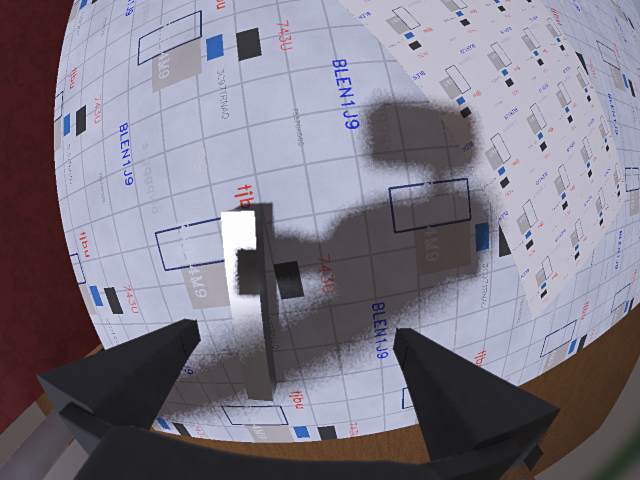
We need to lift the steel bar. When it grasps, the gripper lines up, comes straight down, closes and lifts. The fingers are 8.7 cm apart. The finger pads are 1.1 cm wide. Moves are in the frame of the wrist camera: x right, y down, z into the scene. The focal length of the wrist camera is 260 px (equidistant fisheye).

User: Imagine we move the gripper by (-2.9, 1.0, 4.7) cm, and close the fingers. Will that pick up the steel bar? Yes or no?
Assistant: Yes
